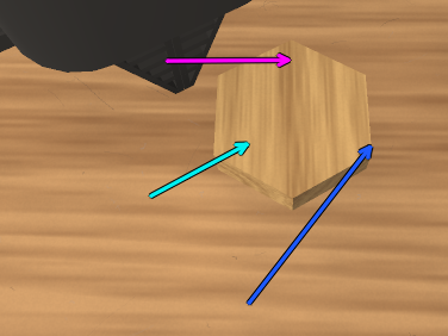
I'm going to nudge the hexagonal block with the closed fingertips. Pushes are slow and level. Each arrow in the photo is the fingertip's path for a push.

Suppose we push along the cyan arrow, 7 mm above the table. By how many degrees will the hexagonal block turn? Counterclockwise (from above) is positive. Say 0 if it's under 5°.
0
